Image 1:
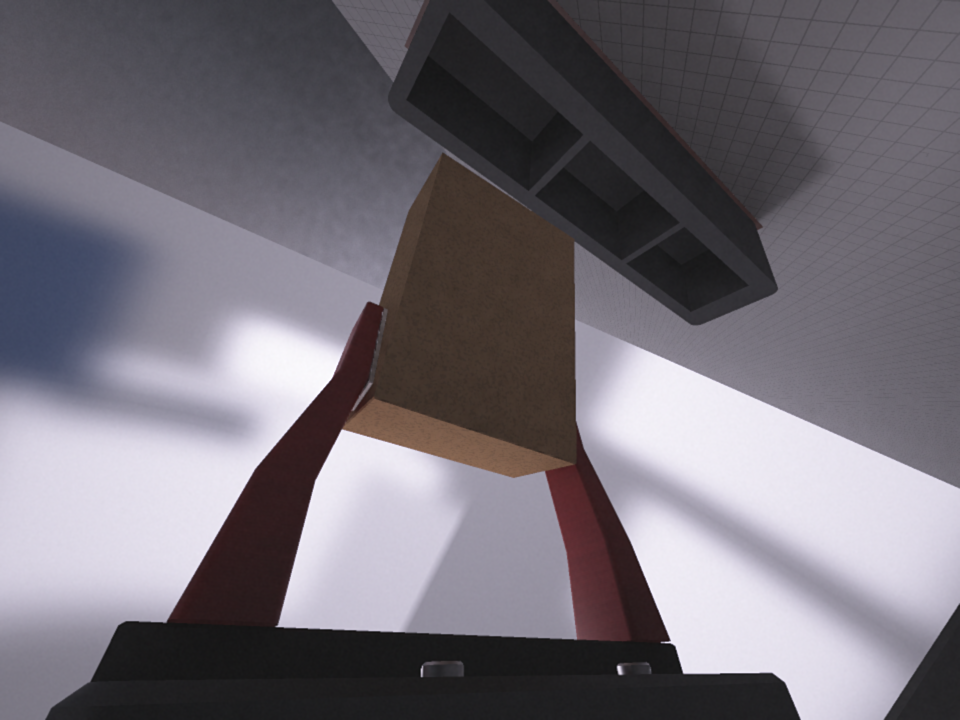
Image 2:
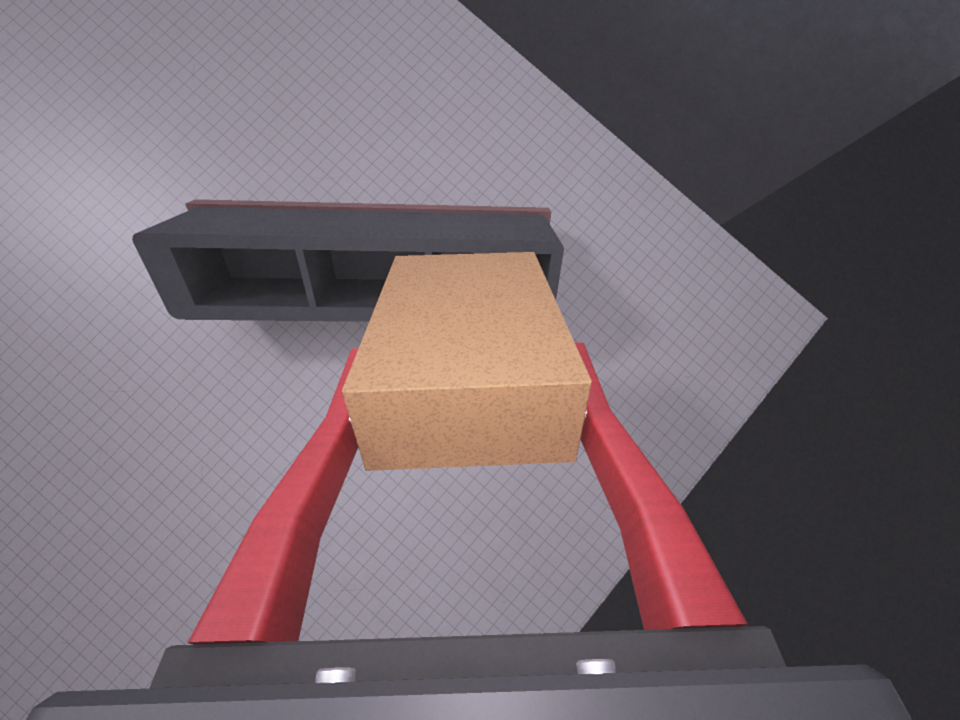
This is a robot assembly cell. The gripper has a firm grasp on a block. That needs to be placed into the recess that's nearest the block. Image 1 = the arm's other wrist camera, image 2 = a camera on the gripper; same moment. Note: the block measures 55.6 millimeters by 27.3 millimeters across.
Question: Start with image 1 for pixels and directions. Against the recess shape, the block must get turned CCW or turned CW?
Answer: CW

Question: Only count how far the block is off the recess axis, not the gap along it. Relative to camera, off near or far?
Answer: Far

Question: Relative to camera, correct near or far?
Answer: Near

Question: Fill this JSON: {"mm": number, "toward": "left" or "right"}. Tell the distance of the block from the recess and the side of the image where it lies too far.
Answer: {"mm": 4.3, "toward": "right"}

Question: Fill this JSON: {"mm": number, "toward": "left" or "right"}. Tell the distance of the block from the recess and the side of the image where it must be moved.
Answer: {"mm": 4.3, "toward": "left"}
